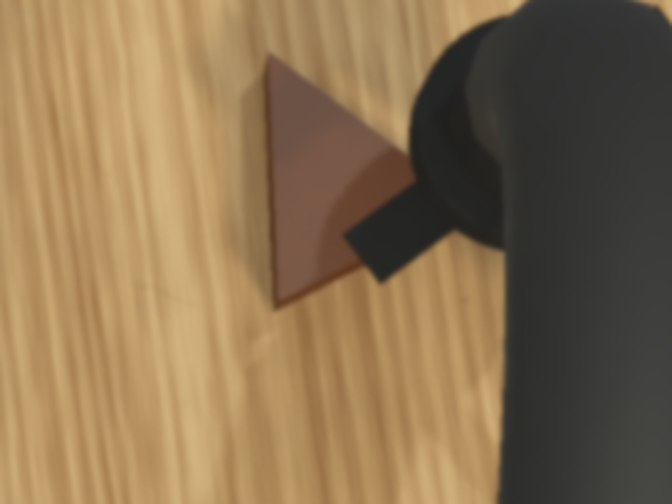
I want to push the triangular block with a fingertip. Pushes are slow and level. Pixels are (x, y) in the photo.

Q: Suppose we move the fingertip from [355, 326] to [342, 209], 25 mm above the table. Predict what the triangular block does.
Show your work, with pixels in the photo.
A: In the photo, it goes mostly up.
The center of mass is at [335, 192]. Projected to the push's height, it's at [337, 188].
The push's line passes through the center of mass.
Pushing up, through the center of mass, slides it with almost no turn.
Answer: It slides along with almost no turn.
